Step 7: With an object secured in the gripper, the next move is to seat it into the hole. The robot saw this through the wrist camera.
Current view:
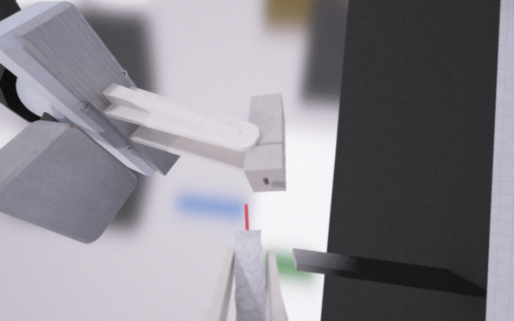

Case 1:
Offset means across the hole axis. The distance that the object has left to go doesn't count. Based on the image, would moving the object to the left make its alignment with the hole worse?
Yes
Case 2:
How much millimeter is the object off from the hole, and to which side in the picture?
7.0 mm to the left
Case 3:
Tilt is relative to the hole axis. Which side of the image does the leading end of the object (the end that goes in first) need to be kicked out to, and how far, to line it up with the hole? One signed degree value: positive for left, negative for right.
-7°
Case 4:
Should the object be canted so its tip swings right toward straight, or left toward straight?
Right
